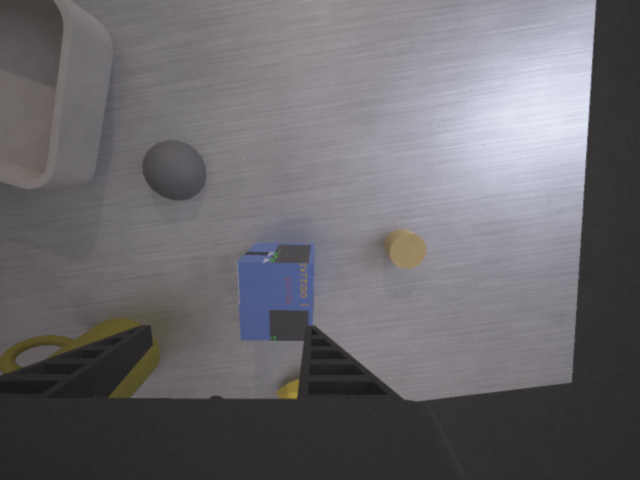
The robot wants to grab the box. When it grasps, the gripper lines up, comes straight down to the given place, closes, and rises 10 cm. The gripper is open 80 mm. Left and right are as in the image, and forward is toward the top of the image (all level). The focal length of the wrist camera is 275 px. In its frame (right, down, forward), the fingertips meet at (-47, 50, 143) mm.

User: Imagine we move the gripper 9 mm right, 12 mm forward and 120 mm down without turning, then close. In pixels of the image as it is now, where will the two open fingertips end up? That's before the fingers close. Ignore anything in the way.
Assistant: (236, 252) and (322, 252)

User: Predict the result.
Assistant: It's held firmly, and lifts cleanly.

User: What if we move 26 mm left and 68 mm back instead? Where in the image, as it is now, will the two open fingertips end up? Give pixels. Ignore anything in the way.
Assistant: (122, 441) and (261, 441)

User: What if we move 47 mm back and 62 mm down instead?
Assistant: (207, 345) and (310, 346)
